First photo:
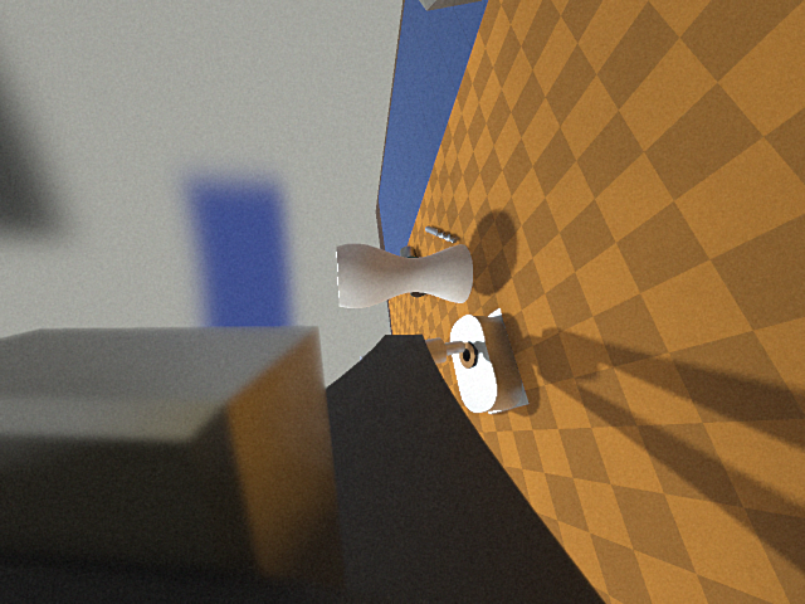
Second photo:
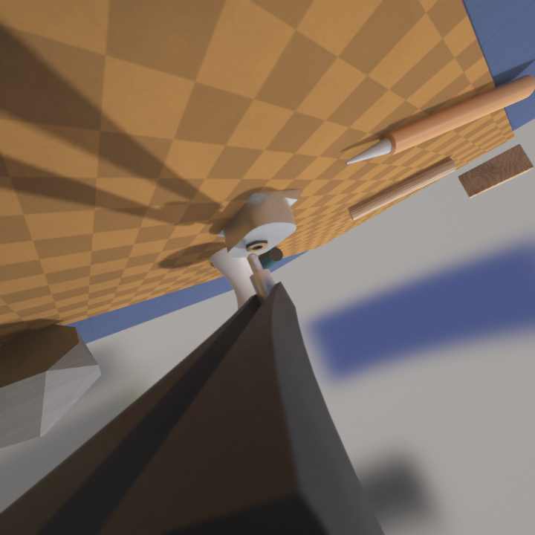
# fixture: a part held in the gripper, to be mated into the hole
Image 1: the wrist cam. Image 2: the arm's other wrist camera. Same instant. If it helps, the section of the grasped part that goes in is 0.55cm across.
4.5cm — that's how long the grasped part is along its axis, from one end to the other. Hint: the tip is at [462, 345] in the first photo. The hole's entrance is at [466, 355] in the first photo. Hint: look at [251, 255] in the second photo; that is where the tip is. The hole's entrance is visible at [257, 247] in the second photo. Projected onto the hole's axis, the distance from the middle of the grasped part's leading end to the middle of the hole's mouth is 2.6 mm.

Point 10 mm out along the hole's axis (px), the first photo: [446, 355]
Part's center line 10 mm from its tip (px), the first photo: [442, 349]
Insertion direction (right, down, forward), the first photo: [0.92, 0.05, 0.38]
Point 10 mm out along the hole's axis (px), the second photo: [261, 266]
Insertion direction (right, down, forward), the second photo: [-0.24, -0.94, 0.24]
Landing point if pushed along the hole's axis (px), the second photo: [249, 250]
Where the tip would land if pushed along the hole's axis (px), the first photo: [467, 345]
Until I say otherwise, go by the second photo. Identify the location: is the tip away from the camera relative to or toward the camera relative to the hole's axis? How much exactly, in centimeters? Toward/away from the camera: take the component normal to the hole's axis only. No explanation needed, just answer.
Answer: Away, 0.14 cm
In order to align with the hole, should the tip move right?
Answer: Yes
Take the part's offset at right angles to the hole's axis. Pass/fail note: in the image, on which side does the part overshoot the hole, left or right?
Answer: Left
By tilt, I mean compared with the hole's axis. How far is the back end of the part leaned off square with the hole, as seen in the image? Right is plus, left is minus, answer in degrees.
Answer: 10°
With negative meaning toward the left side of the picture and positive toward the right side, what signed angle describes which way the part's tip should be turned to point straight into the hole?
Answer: +10°
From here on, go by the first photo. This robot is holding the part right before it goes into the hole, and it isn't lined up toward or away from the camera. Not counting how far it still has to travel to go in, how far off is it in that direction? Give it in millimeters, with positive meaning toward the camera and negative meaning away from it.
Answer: +1.2 mm
